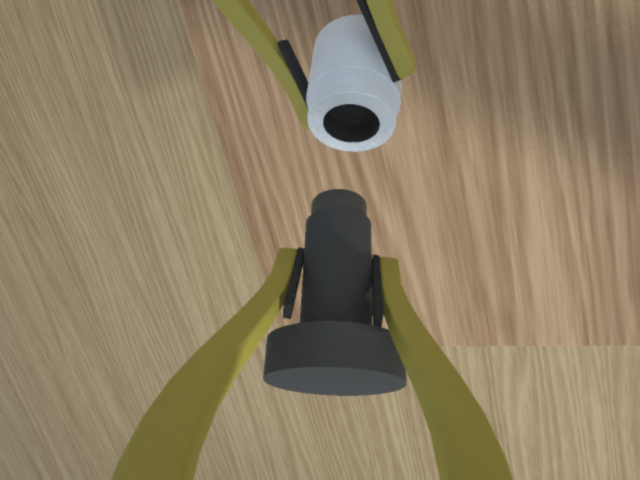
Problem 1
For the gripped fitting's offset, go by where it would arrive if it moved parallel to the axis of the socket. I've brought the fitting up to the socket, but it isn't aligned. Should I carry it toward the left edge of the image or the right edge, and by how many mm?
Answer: The right edge, 2 mm
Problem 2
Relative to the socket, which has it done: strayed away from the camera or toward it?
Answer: away
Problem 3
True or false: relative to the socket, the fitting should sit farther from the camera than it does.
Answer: False
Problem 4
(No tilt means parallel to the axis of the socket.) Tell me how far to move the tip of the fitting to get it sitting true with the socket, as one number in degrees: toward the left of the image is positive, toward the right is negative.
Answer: -4°
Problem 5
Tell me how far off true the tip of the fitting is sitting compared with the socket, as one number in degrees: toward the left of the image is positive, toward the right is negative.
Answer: 4°
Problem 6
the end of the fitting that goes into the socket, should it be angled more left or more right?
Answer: right
